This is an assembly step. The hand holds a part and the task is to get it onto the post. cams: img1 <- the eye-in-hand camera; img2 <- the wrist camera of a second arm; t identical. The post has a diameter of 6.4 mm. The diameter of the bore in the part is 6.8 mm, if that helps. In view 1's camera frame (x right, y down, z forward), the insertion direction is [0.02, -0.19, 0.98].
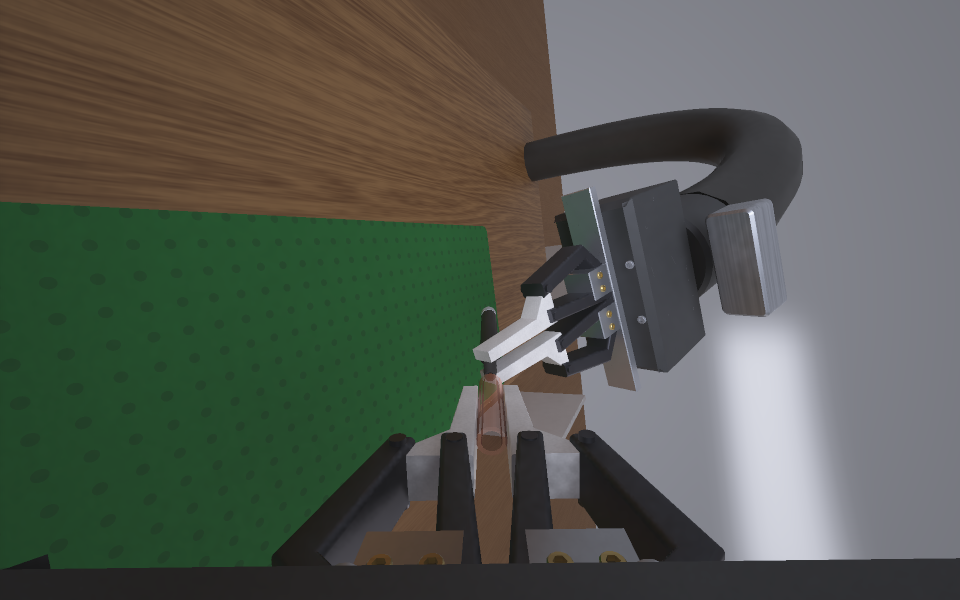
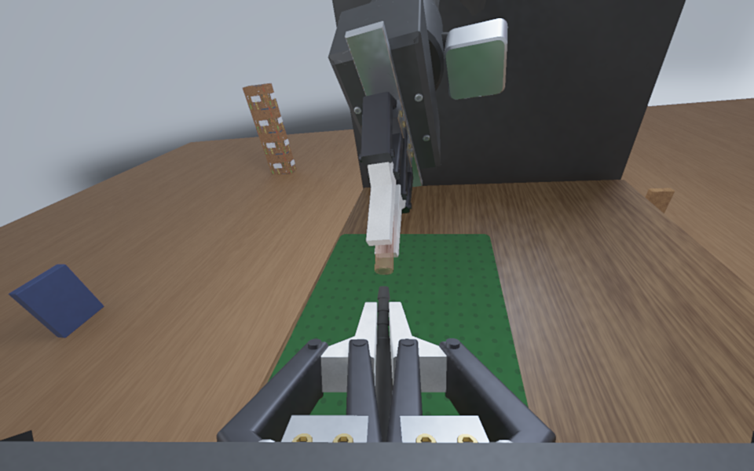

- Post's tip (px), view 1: x=490, y=375
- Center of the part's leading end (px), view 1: x=490, y=384
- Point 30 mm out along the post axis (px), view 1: x=491, y=408
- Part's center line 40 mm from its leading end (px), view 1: x=491, y=436
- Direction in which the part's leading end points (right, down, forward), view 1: [0.02, -0.19, 0.98]
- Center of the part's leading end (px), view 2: x=384, y=271
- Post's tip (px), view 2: x=383, y=287
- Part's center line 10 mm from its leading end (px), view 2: x=384, y=254
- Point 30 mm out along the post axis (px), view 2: x=384, y=236
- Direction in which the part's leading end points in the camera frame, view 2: [-0.03, 0.86, -0.51]
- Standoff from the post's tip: 9 mm
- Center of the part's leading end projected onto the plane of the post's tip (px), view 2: x=383, y=287
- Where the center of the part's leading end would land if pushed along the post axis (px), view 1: x=490, y=375

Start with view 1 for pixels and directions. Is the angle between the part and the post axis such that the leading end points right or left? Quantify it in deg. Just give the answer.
Right, 0.2°

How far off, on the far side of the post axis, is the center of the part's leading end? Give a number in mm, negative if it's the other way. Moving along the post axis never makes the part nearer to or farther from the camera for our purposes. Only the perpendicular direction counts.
0
